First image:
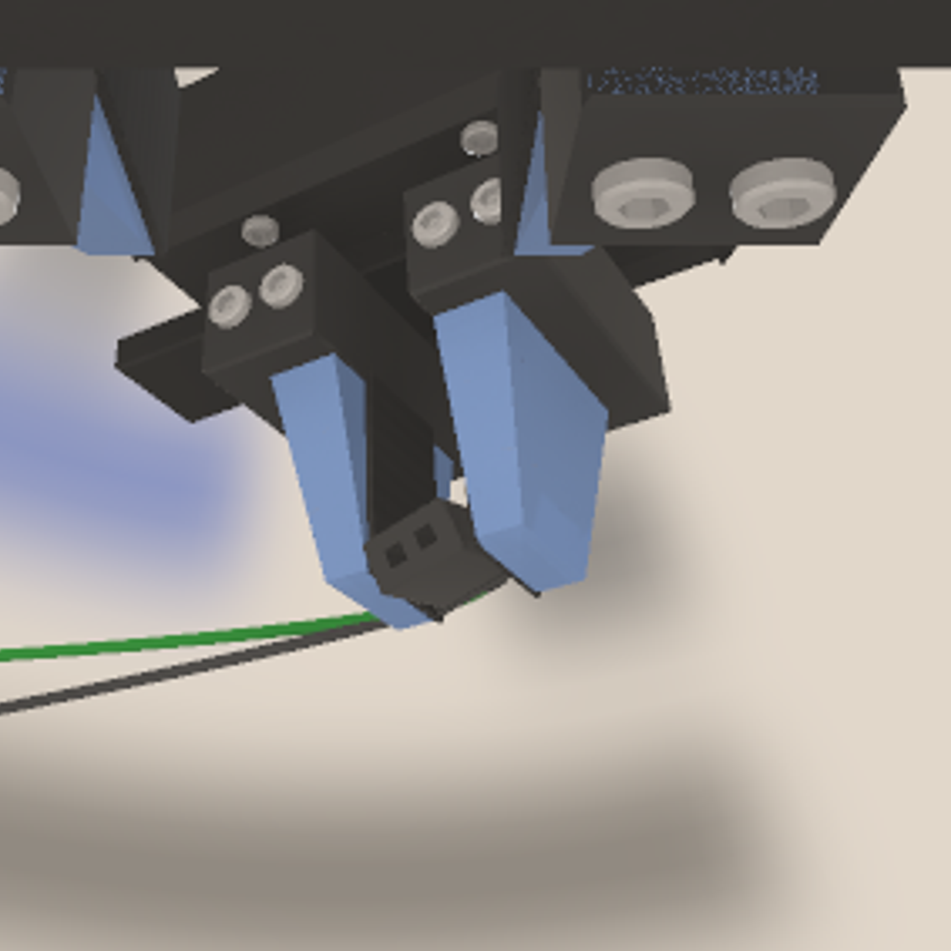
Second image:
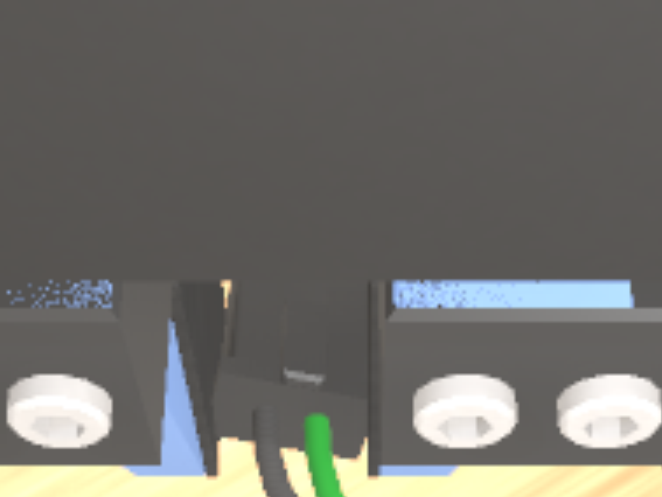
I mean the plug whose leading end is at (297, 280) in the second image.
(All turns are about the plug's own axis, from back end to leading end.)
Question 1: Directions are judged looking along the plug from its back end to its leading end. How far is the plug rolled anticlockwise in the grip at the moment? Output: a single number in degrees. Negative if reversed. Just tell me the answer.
-14
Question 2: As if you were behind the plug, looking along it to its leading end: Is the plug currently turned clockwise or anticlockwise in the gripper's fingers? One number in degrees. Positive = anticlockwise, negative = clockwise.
-14
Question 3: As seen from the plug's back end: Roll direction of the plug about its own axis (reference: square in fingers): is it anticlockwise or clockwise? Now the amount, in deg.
Clockwise, 14°
